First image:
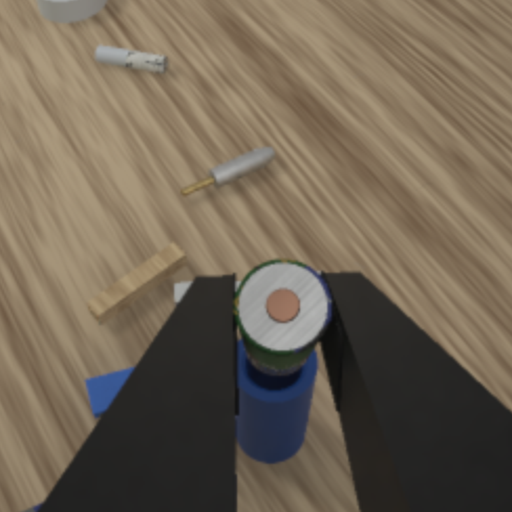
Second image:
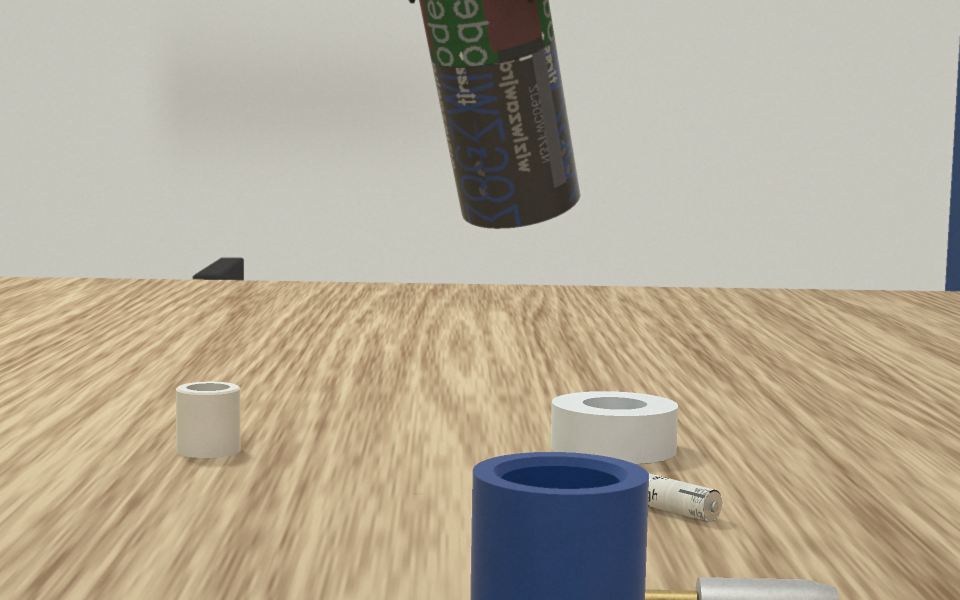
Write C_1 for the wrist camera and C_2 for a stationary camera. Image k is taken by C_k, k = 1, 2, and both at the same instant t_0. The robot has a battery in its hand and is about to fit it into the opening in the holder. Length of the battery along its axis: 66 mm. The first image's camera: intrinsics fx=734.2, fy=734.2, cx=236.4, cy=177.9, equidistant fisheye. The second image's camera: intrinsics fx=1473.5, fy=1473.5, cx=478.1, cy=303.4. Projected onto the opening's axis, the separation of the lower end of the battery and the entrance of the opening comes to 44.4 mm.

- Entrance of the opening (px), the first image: (274,362)
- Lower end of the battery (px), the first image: (278,342)
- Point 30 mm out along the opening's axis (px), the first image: (276,320)
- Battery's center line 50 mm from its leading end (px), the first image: (281,317)
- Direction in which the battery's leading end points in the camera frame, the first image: [0.04, 0.32, 0.95]
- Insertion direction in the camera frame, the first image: [0.02, 0.63, 0.77]
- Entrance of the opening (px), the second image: (560,471)
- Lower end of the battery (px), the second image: (521,206)
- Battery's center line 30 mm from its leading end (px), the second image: (486,14)
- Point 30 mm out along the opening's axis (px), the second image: (565,290)
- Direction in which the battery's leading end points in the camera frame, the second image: [0.18, 0.89, 0.41]
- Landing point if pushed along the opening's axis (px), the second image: (515,490)
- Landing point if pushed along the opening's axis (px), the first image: (274,402)
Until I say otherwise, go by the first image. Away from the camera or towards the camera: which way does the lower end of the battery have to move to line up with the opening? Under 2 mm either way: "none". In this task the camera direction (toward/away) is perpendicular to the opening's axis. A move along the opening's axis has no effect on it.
Away
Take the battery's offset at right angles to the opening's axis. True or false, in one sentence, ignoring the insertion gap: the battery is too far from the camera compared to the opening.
False, it is not too far from the camera.
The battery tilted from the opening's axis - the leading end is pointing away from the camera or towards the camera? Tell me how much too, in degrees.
Away, 21°
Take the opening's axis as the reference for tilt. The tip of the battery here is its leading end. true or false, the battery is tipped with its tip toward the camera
false
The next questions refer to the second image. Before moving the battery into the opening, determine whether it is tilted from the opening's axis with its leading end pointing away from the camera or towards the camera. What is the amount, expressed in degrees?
Away, 18°
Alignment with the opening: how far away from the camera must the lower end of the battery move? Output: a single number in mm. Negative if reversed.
12.9
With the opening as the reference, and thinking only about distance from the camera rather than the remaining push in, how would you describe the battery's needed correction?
Further from the camera
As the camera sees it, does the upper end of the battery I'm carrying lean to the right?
No
